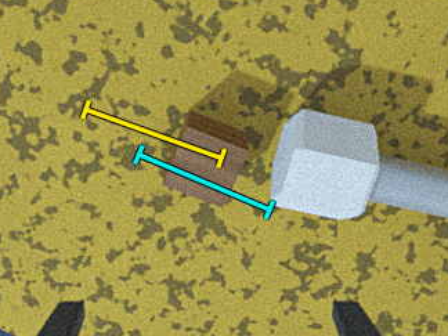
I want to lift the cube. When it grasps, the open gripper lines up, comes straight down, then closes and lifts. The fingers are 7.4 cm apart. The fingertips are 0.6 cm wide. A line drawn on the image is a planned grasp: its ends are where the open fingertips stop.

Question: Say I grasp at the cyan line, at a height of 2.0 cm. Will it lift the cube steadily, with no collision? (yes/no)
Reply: yes
